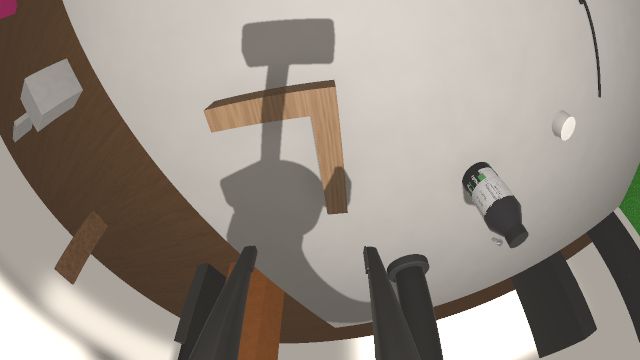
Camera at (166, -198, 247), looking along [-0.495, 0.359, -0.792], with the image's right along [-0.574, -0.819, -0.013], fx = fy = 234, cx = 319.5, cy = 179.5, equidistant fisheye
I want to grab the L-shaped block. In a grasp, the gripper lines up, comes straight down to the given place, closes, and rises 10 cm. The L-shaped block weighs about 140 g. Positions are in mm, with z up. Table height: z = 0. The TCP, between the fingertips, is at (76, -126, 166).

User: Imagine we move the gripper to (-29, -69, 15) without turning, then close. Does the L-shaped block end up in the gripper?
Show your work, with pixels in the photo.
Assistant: Open fingertips: (303, 210) and (349, 210)
Their height above the table: 15 mm
Way in: clear.
Between the pads: nothing. They close 5 mm to the side of it.
Answer: No

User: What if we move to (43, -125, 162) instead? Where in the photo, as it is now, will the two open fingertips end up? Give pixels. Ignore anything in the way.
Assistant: (291, 267) and (383, 265)

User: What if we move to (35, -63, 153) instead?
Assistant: (245, 280) and (318, 283)

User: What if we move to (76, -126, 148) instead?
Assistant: (261, 226) and (360, 226)

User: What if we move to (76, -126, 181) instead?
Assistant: (252, 268) and (366, 270)

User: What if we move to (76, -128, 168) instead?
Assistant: (258, 250) and (366, 250)

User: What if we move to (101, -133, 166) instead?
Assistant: (233, 220) and (354, 221)

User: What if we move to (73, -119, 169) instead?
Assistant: (251, 257) and (356, 259)
